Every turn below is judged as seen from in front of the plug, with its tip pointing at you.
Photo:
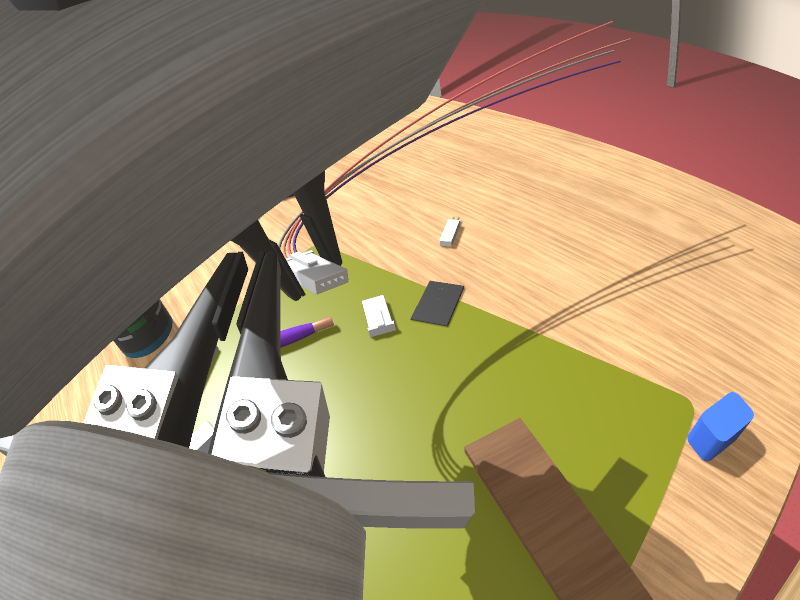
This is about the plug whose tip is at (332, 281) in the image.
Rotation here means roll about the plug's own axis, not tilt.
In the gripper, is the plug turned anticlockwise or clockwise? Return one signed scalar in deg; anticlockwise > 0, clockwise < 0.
-20
